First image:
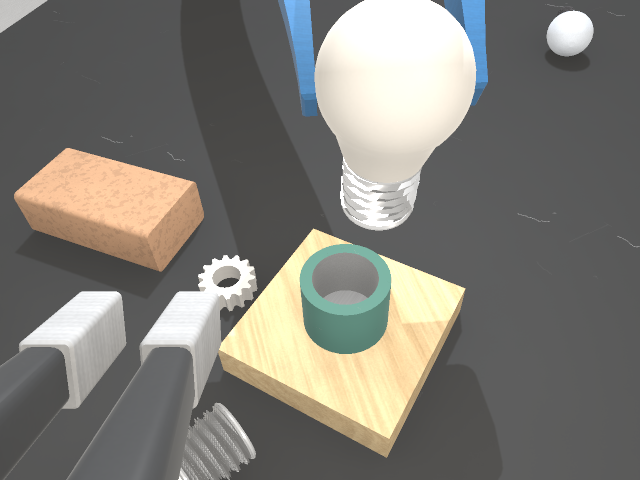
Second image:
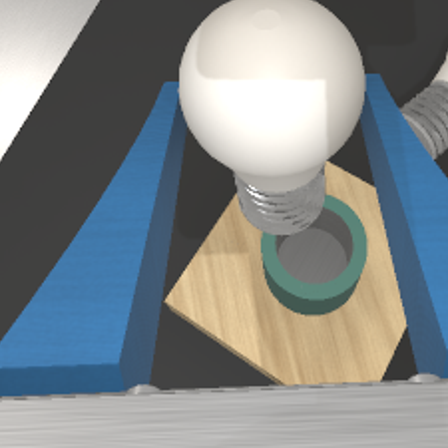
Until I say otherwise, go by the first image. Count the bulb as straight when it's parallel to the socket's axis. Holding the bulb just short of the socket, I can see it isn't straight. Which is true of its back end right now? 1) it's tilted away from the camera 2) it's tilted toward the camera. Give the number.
2

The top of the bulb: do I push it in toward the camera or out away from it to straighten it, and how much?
Out away from the camera, 8 degrees

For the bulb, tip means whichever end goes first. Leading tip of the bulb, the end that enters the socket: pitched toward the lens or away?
Away

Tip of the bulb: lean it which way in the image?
Right

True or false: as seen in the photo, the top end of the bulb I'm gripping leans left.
False

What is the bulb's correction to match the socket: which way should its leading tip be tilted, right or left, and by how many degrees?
Right, 3 degrees

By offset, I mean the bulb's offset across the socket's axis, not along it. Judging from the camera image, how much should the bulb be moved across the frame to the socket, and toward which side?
11.1 mm toward the left
